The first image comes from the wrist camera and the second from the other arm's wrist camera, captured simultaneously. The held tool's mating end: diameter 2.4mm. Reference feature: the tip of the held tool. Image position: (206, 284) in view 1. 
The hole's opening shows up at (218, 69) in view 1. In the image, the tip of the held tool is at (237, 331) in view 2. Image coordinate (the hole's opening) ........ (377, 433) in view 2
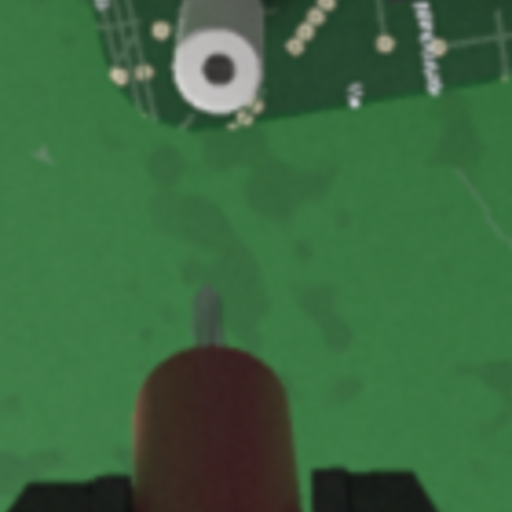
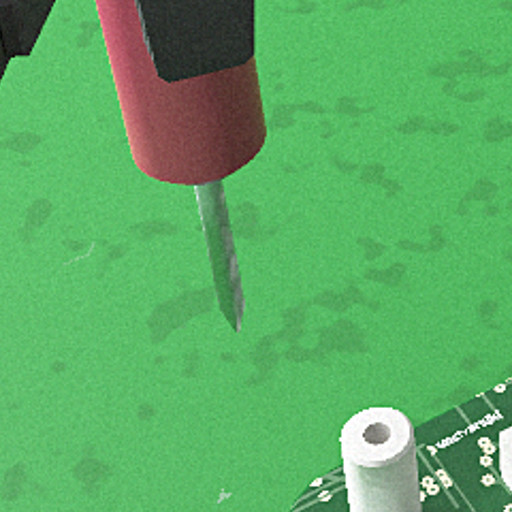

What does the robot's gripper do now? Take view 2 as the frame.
Swing the held tool's tail end 3° away from the camera, pivoting on its tip. Move the held tool 11.7 mm right and 0.8 mm away from the camera. Then slide it straight in.
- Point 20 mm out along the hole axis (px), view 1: (213, 149)
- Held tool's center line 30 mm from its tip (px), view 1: (215, 460)
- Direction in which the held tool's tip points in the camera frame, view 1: [-0.09, -0.52, 0.85]
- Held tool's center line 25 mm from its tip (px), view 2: (196, 122)
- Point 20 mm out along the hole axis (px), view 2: (359, 290)
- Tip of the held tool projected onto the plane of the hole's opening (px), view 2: (263, 464)
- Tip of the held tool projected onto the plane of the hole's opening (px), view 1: (211, 201)

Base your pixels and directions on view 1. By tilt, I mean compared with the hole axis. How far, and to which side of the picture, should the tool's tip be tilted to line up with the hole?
3° to the right

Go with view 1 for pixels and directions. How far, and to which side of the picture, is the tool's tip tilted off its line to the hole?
3° to the left
